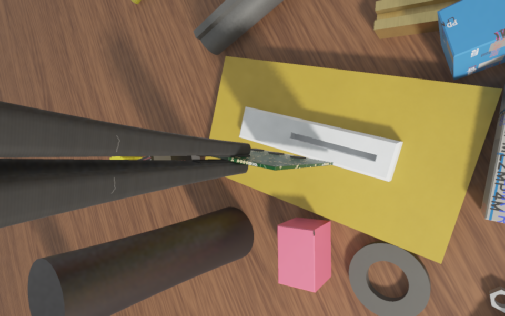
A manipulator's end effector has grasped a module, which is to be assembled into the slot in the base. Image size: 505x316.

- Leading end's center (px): (292, 156)
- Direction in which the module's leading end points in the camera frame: [0.56, -0.01, 0.83]
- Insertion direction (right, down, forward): [0.56, -0.01, 0.83]
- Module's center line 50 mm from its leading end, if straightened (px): (246, 157)

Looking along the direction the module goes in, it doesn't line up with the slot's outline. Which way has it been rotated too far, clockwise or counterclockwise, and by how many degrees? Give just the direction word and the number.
counterclockwise 6

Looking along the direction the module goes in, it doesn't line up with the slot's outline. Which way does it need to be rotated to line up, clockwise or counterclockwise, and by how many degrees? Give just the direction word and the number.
clockwise 6
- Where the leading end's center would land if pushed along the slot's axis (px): (296, 156)

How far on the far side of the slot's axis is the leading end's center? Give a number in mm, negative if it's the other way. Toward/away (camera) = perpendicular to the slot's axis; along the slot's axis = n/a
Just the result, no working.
21

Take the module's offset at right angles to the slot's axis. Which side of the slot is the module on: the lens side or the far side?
the far side
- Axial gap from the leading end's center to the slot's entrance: 6 mm
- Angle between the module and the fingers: 3°
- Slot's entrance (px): (329, 145)
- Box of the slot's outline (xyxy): [289, 132, 376, 161]
